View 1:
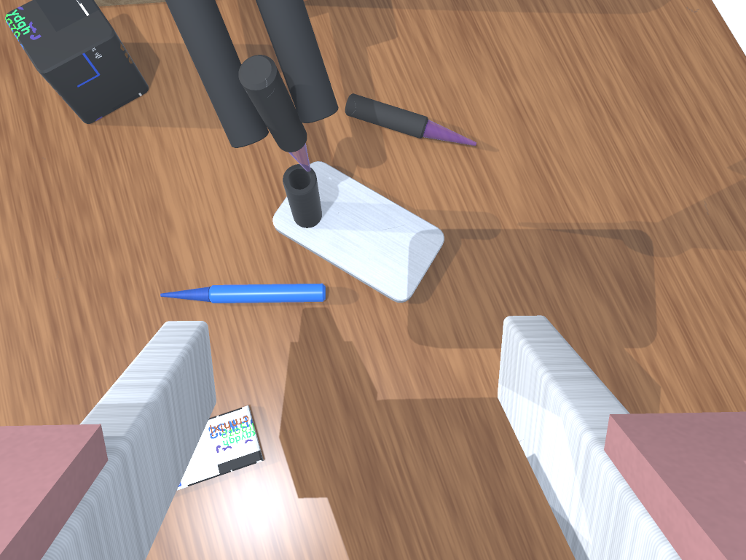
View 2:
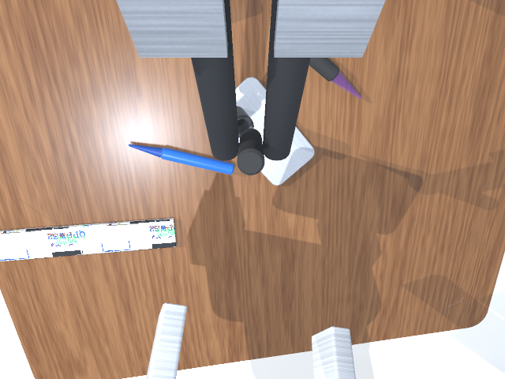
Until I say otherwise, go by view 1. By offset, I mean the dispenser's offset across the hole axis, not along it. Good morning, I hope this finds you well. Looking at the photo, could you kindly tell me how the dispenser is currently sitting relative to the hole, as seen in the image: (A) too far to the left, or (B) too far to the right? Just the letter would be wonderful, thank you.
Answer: B
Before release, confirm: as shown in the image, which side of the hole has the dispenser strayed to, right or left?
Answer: Right
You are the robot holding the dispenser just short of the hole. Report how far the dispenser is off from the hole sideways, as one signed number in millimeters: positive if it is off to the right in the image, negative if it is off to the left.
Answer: +3.6 mm
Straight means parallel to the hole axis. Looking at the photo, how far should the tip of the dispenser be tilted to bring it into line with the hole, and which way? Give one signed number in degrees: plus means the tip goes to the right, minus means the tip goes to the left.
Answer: -8°
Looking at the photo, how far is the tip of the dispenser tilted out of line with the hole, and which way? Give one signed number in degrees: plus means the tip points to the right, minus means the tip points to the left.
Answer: 8°
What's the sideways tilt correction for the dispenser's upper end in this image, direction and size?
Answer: Right, 8°
